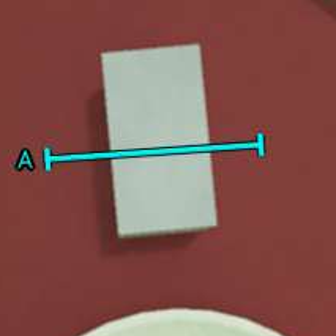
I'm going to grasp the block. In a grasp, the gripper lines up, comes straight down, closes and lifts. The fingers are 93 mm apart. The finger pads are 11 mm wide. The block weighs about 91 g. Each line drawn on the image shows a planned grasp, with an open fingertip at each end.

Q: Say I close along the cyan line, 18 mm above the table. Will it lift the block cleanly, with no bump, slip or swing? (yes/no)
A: yes
